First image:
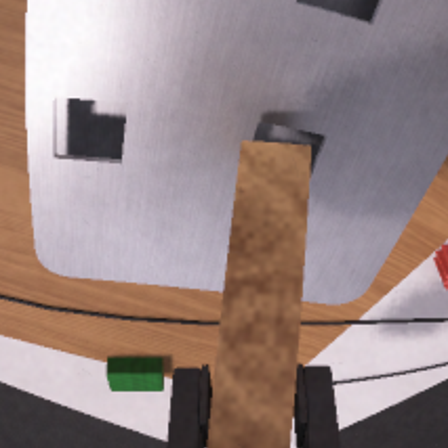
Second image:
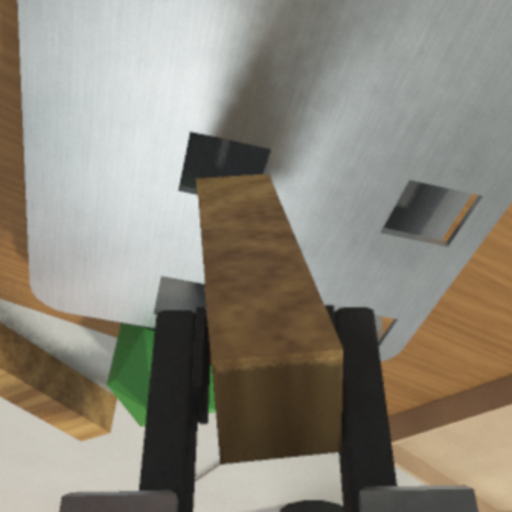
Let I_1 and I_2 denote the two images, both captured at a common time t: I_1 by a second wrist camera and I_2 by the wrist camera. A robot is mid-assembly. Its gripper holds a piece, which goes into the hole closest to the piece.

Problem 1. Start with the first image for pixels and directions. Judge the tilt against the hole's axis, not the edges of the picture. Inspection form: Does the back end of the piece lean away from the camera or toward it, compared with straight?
The back end leans 23° away from the camera.

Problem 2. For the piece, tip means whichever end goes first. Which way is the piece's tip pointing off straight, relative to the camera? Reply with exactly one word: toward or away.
toward

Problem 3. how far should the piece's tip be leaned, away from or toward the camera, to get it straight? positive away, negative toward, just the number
+23°

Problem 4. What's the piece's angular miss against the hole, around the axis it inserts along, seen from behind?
15 degrees counterclockwise

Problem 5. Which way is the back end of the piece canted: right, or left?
It's canted left.

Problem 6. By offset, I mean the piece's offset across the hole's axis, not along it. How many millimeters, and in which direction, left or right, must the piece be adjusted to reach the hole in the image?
2.6 mm, right

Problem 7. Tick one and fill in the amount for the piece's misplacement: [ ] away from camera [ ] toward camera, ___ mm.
Toward camera, 6.5 mm

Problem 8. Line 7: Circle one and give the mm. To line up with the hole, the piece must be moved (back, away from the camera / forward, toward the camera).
Back, away from the camera, 6.5 mm
